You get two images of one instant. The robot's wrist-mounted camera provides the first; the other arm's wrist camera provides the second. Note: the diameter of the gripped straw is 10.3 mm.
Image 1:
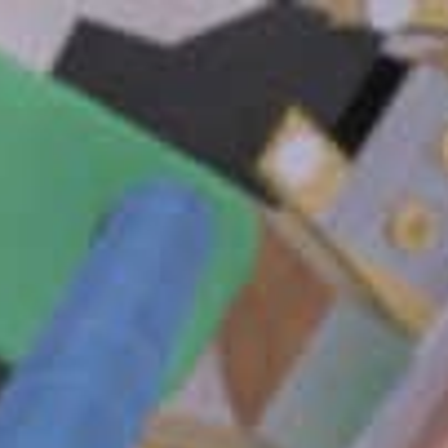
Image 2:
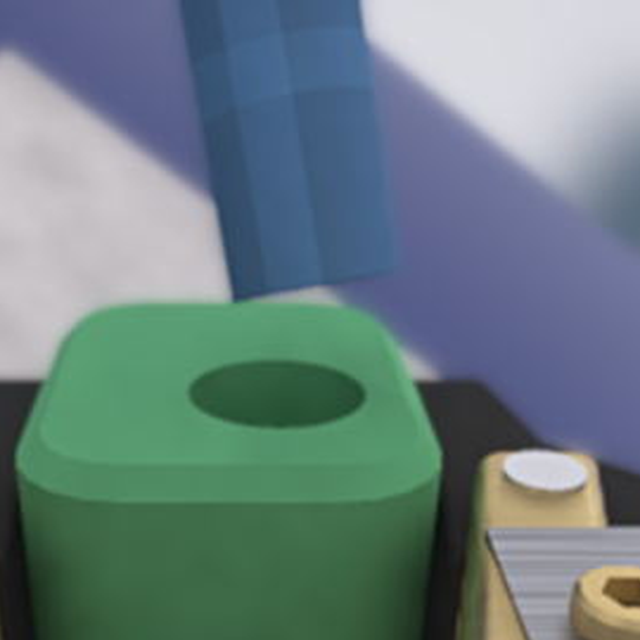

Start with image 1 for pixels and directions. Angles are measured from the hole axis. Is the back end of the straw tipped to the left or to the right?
left

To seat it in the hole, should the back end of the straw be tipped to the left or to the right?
right

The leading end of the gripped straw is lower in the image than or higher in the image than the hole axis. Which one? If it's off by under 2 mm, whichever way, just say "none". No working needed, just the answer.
Higher

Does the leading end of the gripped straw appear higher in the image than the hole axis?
Yes

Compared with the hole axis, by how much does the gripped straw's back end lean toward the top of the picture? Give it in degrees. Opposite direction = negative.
-1
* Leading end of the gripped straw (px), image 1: (160, 236)
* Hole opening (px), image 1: (142, 252)
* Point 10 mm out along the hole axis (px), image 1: (170, 273)
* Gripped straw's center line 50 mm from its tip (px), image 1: (94, 370)
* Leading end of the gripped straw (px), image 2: (315, 287)
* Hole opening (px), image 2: (276, 391)
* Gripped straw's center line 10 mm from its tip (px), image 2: (287, 112)
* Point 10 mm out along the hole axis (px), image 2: (281, 227)
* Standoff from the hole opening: 6.1 mm
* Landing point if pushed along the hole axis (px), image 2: (311, 383)
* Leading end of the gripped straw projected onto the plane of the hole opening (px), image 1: (143, 224)

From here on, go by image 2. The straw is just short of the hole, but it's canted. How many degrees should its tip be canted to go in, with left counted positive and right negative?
+12°

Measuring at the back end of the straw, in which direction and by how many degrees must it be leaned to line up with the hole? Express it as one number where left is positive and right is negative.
-12°

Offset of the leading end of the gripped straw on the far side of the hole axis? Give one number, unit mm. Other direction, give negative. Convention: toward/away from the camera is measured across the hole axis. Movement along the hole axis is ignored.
+1.5

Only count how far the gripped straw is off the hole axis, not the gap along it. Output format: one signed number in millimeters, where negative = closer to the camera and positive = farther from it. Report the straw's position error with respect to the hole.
1.5
